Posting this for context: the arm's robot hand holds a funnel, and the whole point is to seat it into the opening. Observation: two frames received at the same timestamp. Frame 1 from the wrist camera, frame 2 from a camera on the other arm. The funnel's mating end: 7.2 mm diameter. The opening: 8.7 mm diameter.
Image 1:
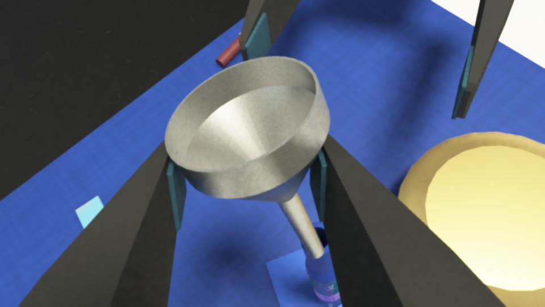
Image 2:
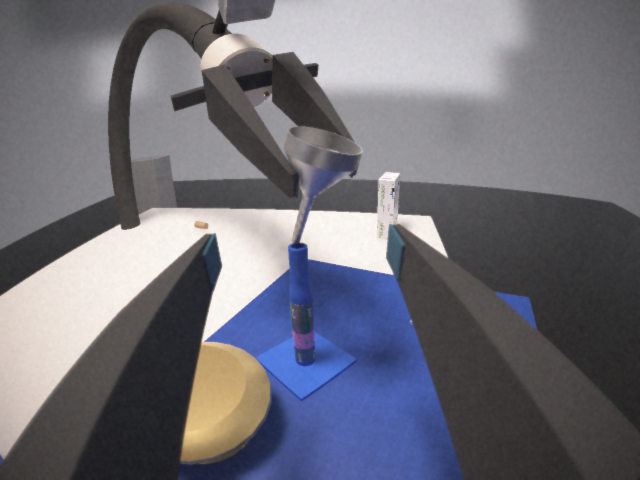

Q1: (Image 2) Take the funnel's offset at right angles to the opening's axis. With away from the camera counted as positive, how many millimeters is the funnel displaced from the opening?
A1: 5 mm
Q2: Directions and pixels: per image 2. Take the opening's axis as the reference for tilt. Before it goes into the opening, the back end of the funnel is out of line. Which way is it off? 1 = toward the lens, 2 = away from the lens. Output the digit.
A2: 1
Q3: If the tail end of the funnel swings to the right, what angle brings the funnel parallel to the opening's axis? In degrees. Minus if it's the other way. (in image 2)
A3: -16
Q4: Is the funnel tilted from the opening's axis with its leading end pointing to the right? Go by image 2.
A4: No
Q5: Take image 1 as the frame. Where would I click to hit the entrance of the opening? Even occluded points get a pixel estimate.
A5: [317, 238]
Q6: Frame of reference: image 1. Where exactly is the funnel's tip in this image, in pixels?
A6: [316, 251]
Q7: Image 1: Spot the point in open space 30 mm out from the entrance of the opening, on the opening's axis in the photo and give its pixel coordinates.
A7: [309, 208]
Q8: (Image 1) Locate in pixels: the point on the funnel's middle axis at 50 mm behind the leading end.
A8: [266, 158]
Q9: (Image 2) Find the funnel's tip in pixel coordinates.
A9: [295, 241]
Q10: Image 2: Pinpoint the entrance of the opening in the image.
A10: [297, 245]
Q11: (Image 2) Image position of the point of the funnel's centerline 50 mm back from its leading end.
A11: [316, 170]
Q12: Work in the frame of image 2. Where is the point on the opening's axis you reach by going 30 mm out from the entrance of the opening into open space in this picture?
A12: [295, 200]
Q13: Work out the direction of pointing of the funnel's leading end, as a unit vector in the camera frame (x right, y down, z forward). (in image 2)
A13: [-0.27, 0.80, 0.53]
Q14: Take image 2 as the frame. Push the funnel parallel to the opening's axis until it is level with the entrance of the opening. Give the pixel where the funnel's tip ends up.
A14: [295, 242]
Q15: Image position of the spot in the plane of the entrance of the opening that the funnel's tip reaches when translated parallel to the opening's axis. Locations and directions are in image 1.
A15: [316, 252]
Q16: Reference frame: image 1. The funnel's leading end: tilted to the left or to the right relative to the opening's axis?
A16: Right
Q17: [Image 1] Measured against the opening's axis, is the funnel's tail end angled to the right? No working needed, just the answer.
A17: No
